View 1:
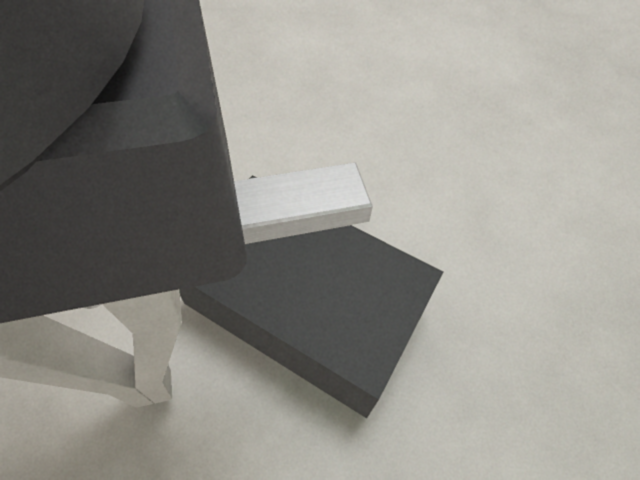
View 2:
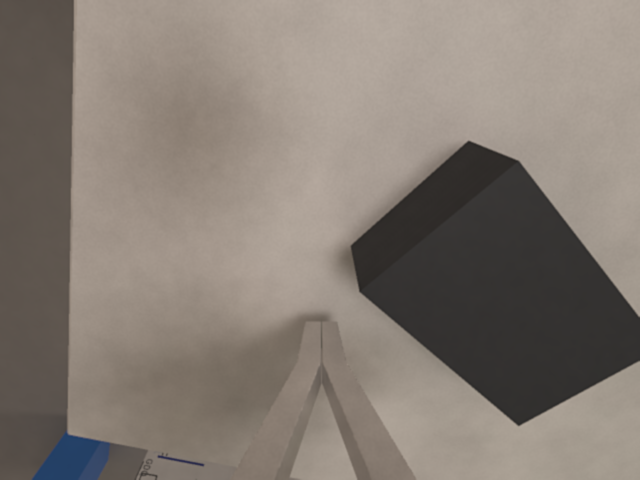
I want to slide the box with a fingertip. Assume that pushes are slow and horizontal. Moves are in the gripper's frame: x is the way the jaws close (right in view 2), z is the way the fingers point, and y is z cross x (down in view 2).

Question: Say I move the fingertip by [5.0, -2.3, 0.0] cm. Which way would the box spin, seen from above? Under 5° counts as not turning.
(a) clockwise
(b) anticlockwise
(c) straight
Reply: a
